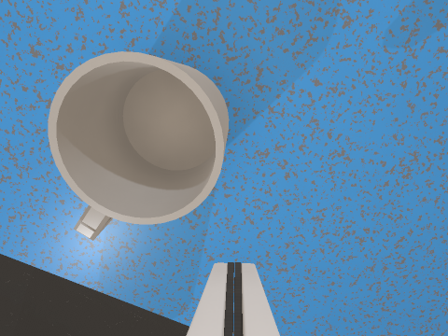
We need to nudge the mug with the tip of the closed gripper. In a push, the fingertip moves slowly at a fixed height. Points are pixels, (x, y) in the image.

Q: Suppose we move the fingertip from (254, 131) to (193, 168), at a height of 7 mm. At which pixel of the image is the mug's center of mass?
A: (157, 137)

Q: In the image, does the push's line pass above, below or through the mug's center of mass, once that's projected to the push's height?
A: Below it

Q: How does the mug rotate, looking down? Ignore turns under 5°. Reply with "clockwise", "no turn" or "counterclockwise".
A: clockwise
